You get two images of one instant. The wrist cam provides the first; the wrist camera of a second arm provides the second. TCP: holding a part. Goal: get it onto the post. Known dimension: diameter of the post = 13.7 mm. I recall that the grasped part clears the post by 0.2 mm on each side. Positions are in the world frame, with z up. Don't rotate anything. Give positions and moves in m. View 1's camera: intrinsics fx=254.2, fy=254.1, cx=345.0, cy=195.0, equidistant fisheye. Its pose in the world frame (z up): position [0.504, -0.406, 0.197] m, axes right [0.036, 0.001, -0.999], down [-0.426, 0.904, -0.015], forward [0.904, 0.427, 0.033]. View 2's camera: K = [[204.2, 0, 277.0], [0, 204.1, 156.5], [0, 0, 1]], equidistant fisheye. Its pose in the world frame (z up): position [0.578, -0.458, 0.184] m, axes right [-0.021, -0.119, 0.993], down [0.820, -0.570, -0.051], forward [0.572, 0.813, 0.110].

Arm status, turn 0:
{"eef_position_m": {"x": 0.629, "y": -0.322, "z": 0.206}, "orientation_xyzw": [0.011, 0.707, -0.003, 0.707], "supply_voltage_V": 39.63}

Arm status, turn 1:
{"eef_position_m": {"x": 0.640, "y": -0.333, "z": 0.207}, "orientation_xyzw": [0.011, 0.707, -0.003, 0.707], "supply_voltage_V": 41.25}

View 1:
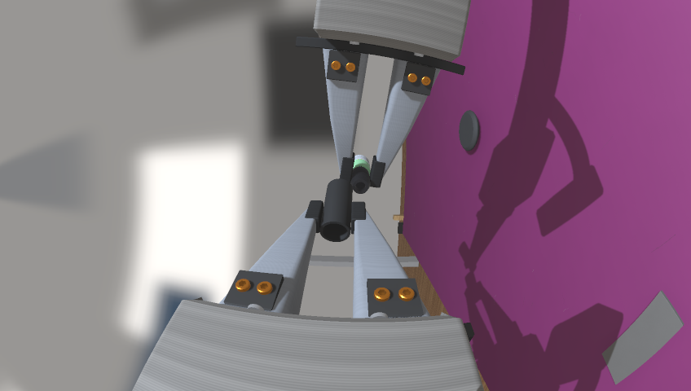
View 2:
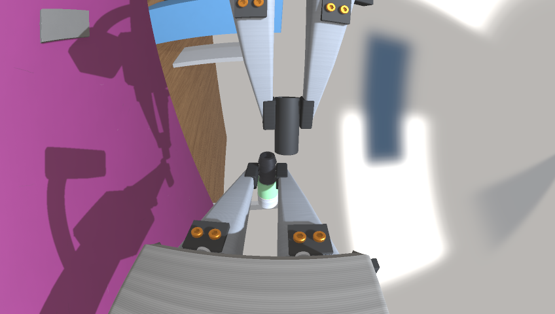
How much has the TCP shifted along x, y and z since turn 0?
{"x": 0.011, "y": -0.011, "z": 0.001}

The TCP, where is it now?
{"x": 0.640, "y": -0.333, "z": 0.207}

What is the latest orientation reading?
[0.011, 0.707, -0.003, 0.707]

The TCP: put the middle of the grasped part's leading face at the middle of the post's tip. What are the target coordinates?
{"x": 0.642, "y": -0.334, "z": 0.193}
